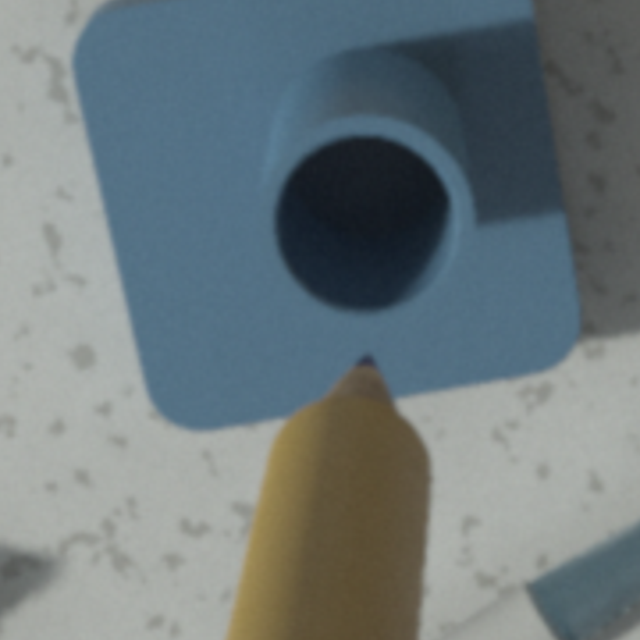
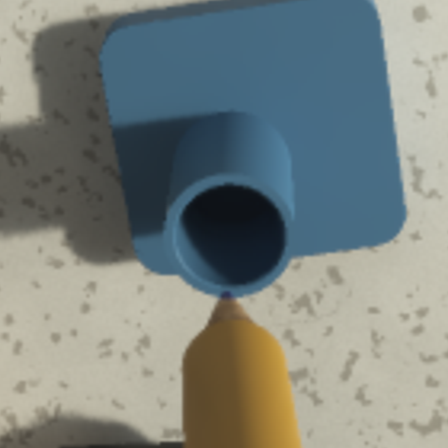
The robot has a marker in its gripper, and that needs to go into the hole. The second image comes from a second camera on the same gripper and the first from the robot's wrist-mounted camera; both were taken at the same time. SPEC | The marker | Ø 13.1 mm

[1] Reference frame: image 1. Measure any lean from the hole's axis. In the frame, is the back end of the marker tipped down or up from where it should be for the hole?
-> down
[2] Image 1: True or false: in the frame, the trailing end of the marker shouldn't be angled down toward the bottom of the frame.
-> True
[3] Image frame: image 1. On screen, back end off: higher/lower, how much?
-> Lower, 3°
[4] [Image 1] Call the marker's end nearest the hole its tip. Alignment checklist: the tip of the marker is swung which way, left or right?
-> right
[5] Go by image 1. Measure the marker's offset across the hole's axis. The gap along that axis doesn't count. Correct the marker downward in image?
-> No
